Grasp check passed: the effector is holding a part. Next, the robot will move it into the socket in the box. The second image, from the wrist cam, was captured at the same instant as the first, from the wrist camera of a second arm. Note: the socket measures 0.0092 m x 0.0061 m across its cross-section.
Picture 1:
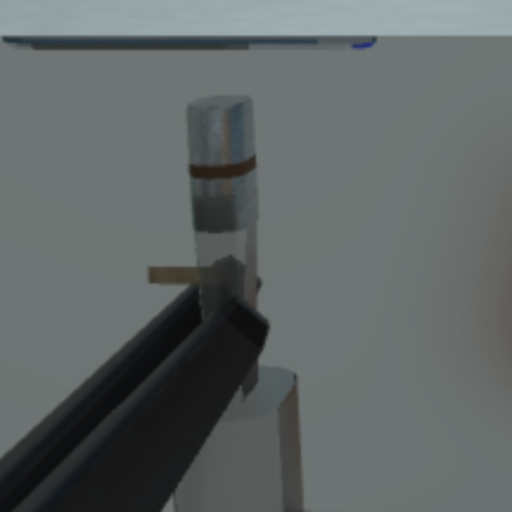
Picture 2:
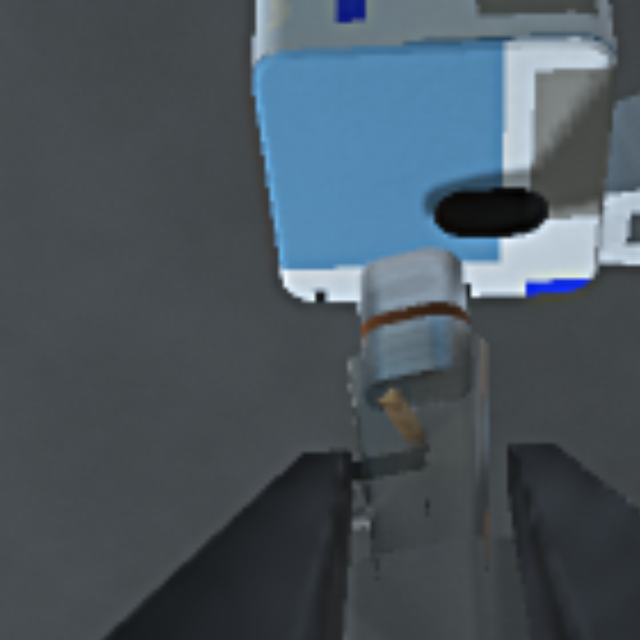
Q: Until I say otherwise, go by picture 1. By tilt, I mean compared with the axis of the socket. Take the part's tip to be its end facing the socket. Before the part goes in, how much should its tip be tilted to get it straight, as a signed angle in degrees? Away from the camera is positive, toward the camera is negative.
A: -2°

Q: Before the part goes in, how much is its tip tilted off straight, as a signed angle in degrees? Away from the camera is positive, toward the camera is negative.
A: +2°

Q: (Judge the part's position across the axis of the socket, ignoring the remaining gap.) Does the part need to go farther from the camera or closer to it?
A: Closer to the camera, by 7 mm.

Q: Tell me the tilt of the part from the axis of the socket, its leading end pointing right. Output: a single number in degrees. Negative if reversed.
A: -3

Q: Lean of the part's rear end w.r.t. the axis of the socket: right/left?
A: Right

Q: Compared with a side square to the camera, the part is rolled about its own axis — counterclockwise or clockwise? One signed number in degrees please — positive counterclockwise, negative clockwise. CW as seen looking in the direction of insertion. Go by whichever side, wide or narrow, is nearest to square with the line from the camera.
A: 16

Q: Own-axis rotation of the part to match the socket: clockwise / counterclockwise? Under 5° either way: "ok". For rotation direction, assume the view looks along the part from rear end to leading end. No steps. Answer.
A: Clockwise

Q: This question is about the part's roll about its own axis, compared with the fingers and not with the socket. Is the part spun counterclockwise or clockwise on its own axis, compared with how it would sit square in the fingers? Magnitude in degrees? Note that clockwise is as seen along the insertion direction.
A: Counterclockwise, 17°
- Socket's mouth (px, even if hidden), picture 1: (232,38)
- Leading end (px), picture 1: (219,100)
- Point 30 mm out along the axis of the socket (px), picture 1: (232,399)
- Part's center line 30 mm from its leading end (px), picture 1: (237,445)
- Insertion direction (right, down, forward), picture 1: [0.00, -1.00, -0.02]
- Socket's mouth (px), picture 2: (491,213)
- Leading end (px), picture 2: (410,270)
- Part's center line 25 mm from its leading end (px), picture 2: (431,572)
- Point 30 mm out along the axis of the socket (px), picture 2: (516,552)
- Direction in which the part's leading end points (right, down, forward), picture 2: [-0.05, -0.83, 0.56]
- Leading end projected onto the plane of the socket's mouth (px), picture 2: (408,209)
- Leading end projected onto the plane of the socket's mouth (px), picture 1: (219,30)

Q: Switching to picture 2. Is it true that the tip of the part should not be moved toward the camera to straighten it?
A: Yes

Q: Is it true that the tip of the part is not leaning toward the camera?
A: No

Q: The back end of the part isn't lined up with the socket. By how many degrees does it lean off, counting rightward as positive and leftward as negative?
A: +2°

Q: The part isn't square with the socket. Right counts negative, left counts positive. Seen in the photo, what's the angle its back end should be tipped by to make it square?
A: 2°
